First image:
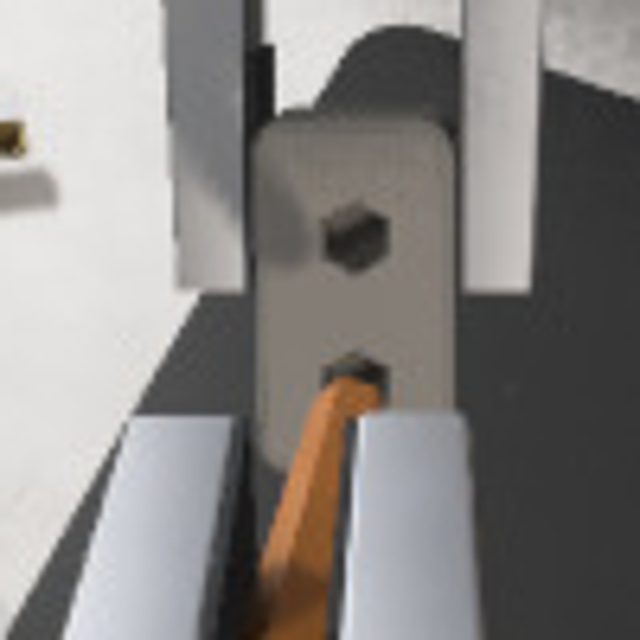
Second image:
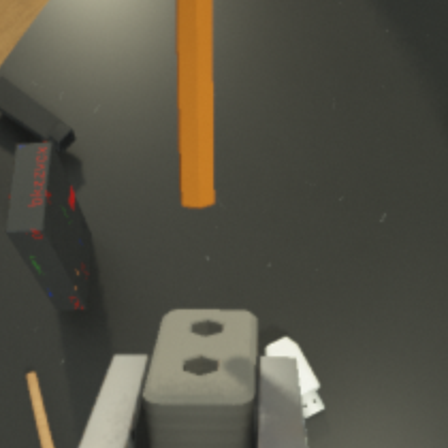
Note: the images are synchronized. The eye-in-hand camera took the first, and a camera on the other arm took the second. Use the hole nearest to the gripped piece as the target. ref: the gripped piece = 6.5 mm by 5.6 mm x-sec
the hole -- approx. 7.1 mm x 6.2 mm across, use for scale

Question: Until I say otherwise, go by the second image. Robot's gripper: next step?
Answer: Roll the gripped piece 12.9 degrees clockwise, as seen from its back end. Shift the gripped piece 1.2 mm to the right and 3.4 mm further from the camera. Then slide it straight in.
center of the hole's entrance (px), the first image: (355, 387)
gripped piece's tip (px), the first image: (349, 411)
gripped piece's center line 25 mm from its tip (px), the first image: (331, 482)
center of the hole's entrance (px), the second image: (206, 327)
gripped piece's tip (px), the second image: (196, 203)
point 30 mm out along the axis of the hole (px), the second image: (203, 178)
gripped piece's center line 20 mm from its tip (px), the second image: (194, 92)
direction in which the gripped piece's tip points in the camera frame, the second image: [-0.02, 0.85, 0.52]
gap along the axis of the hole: 26.4 mm
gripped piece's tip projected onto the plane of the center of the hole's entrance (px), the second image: (200, 335)
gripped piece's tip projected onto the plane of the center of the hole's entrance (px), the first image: (364, 352)
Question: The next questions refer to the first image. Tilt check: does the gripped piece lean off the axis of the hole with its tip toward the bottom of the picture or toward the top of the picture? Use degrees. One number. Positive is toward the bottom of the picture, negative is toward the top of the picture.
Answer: 0.1
